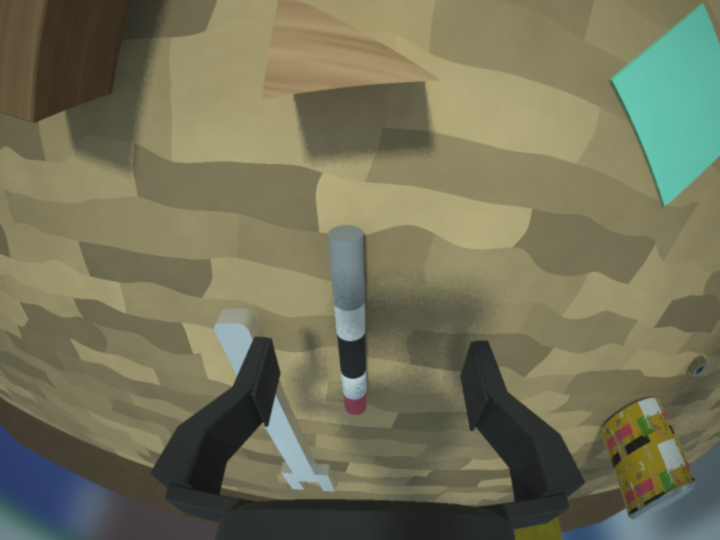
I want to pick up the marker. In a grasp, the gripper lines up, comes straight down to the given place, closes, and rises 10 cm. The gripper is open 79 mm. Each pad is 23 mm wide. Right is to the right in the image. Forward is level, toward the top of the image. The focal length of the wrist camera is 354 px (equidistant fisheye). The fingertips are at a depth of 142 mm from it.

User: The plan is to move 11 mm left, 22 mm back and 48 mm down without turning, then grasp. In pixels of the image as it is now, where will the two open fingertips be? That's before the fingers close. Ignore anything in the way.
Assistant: (281, 316) and (422, 319)

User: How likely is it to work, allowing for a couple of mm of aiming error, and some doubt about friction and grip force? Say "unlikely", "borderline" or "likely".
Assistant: likely

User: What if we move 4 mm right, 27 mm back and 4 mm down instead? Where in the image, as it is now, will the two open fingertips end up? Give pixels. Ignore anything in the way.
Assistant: (294, 387) and (459, 389)

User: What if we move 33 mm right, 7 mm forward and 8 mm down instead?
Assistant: (356, 333) and (535, 332)

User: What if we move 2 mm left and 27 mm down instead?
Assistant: (283, 313) and (450, 316)

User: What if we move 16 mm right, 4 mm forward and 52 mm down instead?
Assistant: (327, 276) and (477, 278)

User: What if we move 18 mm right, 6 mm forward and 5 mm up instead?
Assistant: (316, 358) and (510, 358)

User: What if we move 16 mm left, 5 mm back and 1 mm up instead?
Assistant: (243, 362) and (426, 369)

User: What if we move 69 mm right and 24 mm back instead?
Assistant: (433, 393) and (579, 382)

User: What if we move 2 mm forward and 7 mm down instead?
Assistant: (278, 340) and (463, 344)
